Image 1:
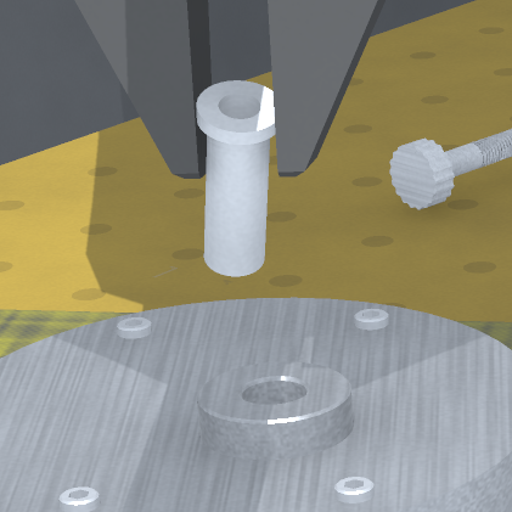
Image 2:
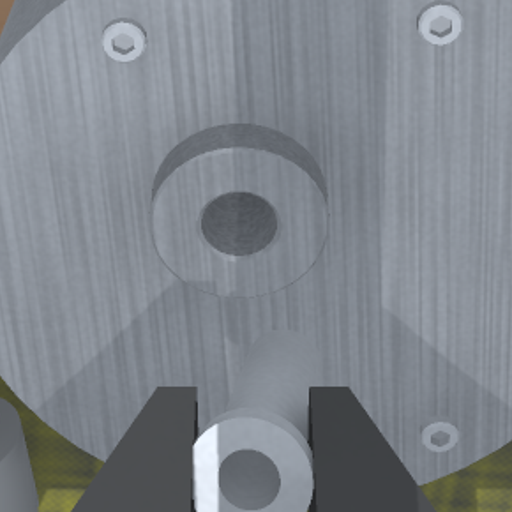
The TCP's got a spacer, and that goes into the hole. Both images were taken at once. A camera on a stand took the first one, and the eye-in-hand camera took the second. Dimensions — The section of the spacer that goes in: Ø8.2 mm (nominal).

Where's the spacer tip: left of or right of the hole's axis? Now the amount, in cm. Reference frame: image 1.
left, 0.39 cm

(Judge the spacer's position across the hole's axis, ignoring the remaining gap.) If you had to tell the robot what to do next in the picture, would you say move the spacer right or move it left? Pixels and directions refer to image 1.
I'd say move it right.

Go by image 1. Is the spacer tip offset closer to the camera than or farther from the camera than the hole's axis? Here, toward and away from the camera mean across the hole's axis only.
farther

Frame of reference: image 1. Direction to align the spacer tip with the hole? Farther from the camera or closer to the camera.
closer

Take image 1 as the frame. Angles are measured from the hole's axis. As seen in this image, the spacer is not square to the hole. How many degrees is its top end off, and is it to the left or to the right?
5 degrees, to the right

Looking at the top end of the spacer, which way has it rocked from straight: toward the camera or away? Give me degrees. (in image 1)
Toward the camera, 20°

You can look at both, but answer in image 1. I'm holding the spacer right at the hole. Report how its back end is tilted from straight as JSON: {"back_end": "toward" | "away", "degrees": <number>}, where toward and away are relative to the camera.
{"back_end": "toward", "degrees": 20}
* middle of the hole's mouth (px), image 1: (274, 390)
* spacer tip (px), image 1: (234, 256)
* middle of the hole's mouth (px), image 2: (239, 227)
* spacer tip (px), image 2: (284, 367)
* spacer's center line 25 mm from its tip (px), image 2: (249, 477)
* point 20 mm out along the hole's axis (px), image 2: (237, 342)
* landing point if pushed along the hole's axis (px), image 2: (280, 266)
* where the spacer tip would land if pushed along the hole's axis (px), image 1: (244, 374)

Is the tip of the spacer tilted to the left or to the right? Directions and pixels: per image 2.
The tip is tilted to the right.
